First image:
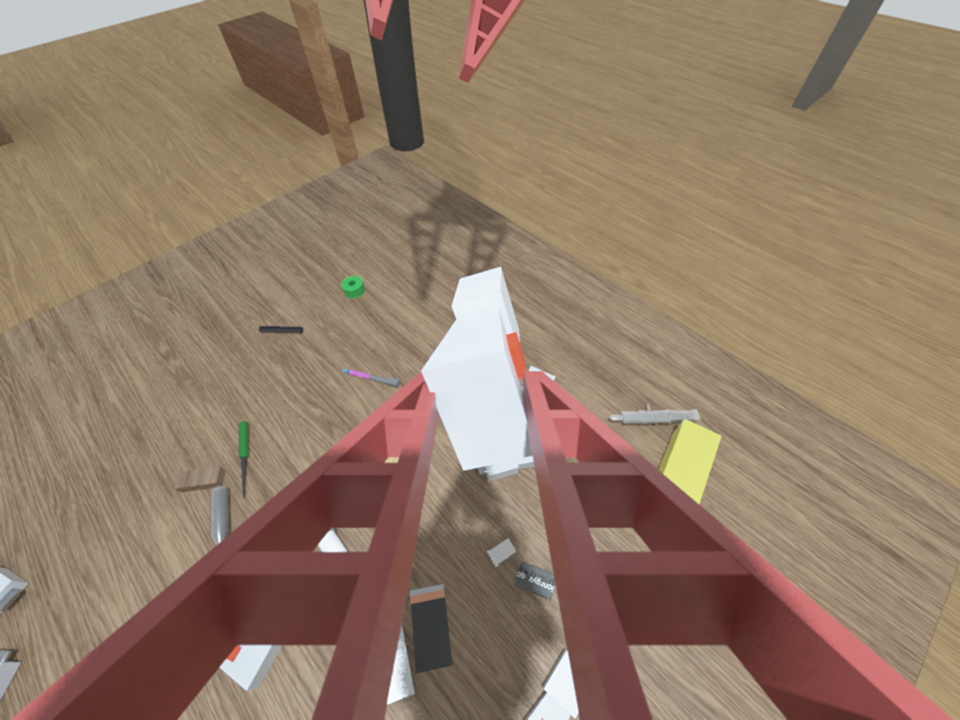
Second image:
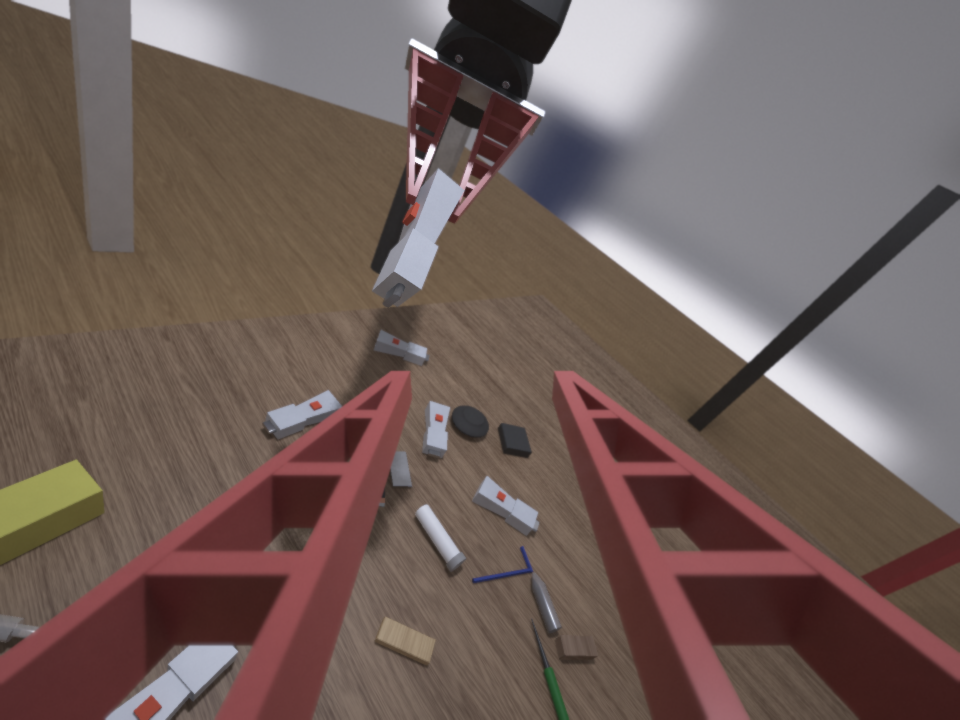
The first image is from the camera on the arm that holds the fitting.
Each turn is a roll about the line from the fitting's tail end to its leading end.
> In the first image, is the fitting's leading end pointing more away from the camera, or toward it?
away
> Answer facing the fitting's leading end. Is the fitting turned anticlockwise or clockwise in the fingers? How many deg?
17° clockwise
